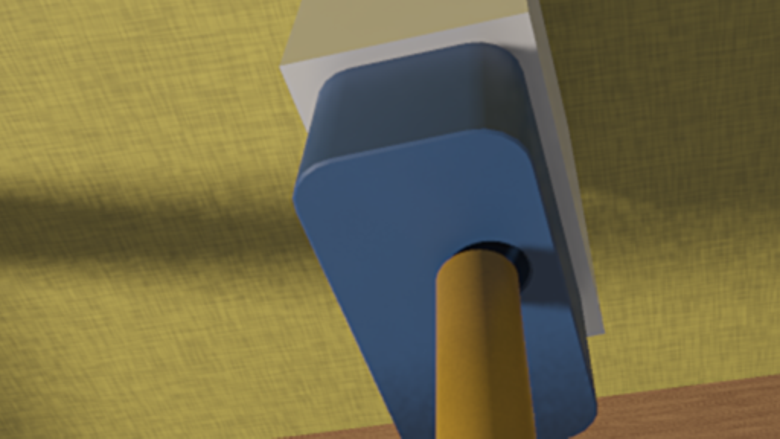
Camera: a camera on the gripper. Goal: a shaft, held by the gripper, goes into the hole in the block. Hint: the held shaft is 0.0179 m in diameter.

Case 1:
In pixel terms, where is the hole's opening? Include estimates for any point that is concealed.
[489, 272]
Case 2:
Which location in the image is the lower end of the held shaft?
[477, 281]
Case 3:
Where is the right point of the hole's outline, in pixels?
[530, 271]
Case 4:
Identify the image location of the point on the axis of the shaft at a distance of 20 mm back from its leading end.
[481, 354]
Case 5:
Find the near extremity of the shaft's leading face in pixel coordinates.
[476, 250]
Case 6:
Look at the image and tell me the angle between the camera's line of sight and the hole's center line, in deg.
46
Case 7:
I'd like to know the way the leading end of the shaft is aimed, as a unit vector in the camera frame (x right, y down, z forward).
[-0.07, -0.46, 0.88]
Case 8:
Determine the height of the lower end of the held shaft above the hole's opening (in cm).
0.27
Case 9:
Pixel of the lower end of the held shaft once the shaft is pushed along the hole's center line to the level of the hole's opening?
[476, 272]
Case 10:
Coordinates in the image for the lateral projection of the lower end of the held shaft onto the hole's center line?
[489, 281]
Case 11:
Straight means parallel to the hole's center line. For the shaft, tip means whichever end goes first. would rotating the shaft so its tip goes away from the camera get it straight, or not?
no
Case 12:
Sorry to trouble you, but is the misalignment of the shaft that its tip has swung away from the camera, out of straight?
Yes
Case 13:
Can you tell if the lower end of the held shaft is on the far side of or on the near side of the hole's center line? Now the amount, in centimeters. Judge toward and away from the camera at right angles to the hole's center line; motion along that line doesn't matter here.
0.03 cm to the near side
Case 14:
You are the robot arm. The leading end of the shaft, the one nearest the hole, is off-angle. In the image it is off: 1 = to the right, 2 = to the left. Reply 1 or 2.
2
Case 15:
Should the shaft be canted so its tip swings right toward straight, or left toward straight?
Right
